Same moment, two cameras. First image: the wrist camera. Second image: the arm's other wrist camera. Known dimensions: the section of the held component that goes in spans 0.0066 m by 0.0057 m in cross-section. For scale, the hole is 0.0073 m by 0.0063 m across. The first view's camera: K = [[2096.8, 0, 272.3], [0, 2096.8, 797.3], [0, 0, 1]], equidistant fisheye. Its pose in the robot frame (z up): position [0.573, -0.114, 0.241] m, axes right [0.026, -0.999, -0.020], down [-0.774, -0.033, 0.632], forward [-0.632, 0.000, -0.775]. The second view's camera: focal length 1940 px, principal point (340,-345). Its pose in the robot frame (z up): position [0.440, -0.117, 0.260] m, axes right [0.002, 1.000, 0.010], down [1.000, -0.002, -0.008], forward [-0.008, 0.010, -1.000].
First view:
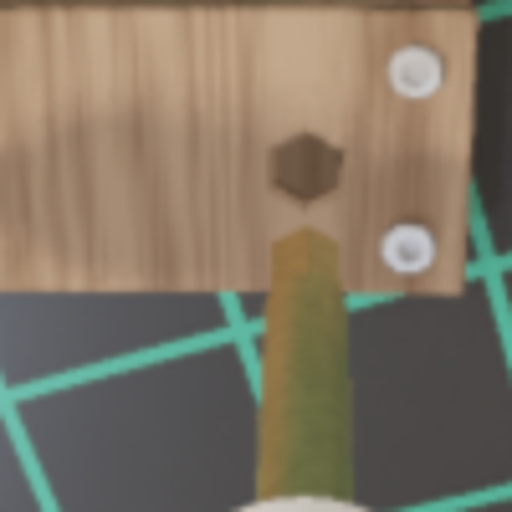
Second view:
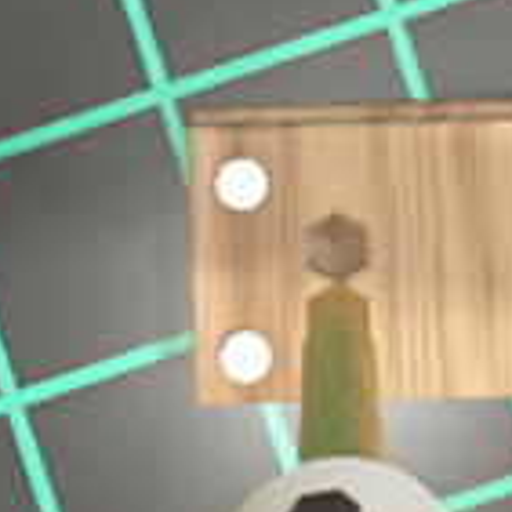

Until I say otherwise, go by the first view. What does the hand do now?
It's lined up and straight, so slide it straight in.
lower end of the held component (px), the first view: (306,258)
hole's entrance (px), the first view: (307,170)
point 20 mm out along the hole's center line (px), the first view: (306,259)
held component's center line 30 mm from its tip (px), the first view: (305,431)
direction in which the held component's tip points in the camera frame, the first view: [0.02, -0.63, 0.77]
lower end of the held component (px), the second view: (338,315)
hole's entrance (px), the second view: (336,249)
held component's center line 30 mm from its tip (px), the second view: (340,444)
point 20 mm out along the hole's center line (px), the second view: (338,313)
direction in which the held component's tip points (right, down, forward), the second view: [-0.01, 0.01, 1.00]
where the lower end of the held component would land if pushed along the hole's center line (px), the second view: (336,250)
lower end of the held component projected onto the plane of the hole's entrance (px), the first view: (307,169)
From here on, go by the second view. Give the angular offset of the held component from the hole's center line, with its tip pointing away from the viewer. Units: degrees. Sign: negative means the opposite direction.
0.0
